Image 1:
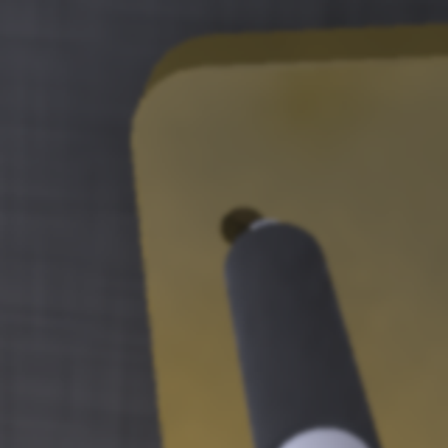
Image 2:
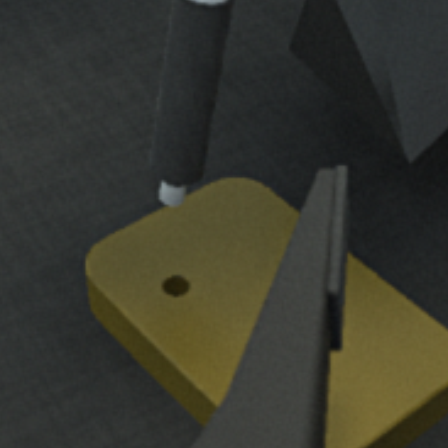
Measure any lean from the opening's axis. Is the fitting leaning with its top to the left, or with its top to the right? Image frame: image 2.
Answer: Top to the right

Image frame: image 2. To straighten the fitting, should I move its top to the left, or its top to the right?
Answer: Top to the left

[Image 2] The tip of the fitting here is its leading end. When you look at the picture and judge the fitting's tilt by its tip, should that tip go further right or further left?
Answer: The tip should go further right.

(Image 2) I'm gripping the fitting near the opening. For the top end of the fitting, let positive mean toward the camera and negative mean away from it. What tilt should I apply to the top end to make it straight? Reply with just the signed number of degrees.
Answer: 6

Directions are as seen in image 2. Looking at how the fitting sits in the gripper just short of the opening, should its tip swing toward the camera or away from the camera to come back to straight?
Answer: Its tip should swing 6° away from the camera.

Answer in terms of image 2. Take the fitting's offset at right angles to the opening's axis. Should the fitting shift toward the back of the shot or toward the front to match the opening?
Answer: Toward the front

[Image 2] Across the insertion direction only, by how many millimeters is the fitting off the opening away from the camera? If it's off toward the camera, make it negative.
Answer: +7.0 mm
